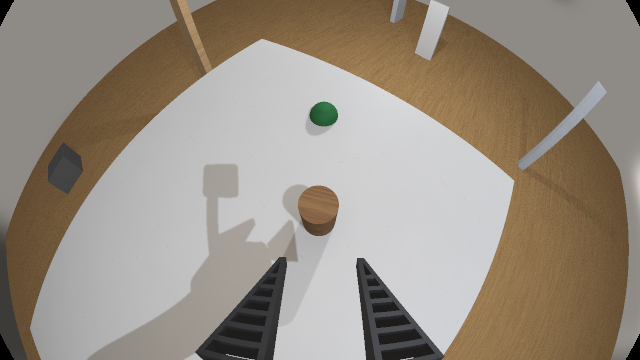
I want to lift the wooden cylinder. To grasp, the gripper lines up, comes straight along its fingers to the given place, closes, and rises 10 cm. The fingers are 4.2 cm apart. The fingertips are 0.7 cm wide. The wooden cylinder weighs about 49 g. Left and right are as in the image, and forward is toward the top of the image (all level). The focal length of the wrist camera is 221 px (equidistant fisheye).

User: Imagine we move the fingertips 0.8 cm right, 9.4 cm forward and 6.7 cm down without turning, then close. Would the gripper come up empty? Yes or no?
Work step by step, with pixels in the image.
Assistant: Open fingertips: [308, 173] and [349, 173]
Their height above the table: 6.9 cm
Way in: clear.
Between the pads: nothing. They close 0.9 cm to the side of it.
Answer: Yes
